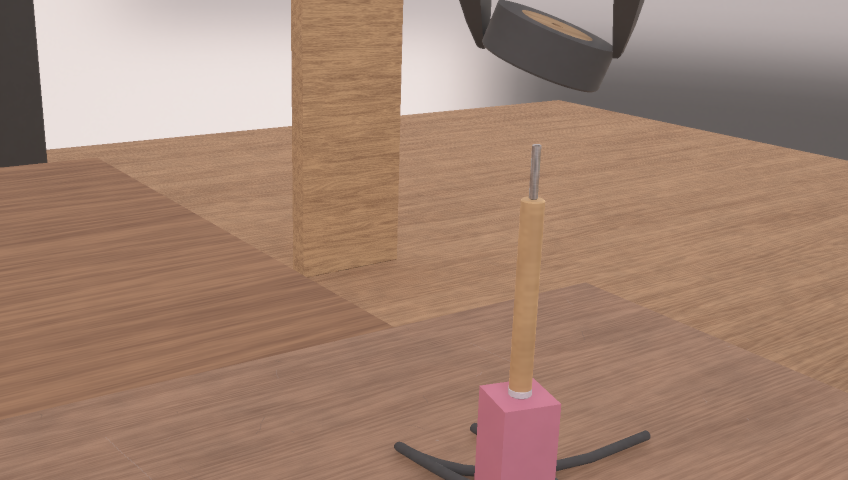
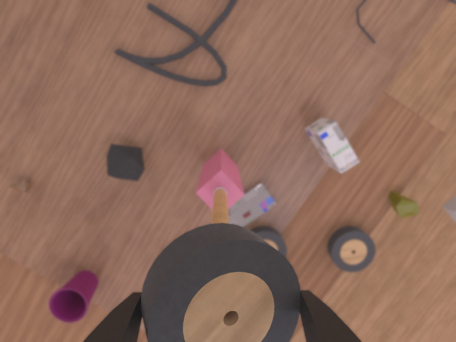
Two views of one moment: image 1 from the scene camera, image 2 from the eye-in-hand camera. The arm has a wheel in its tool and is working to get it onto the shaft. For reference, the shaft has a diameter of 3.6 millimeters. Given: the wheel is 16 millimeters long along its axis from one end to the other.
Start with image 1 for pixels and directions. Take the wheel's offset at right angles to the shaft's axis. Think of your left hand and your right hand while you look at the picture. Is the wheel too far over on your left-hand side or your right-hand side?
It's too far over on the left-hand side.
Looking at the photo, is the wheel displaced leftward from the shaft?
Yes
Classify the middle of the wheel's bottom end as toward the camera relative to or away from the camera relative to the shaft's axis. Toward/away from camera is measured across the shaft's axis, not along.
Away
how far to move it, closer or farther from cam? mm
closer, 5.0 mm
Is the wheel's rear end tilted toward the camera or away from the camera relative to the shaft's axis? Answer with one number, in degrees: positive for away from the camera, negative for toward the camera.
-3
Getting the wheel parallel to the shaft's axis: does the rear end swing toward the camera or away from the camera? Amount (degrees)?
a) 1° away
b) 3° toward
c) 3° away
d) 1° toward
c
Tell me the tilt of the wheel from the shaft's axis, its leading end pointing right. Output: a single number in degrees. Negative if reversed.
-20
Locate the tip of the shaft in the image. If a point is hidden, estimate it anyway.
(536, 144)
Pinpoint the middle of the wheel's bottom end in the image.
(539, 66)
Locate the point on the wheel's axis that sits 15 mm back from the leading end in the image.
(555, 28)
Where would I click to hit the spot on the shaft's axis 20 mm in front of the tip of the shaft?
(540, 91)
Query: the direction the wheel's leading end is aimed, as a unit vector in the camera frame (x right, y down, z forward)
[-0.36, 0.86, 0.36]
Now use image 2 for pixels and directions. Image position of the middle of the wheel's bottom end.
(213, 290)
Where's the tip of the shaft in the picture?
(219, 262)
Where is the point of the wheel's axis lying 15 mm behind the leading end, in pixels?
(229, 315)
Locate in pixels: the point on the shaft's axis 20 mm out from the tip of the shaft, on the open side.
(219, 288)
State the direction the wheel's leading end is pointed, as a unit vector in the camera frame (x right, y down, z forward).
[-0.36, -0.16, 0.92]
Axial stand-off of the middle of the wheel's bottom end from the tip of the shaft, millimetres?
28.8 mm
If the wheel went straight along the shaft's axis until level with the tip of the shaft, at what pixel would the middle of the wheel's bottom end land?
(214, 252)
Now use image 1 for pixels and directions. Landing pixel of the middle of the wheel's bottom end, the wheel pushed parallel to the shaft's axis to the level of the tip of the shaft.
(534, 141)
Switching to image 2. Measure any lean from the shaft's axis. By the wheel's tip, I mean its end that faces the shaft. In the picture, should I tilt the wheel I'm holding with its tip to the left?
No
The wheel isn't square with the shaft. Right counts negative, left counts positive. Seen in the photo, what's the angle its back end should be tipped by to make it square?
20°
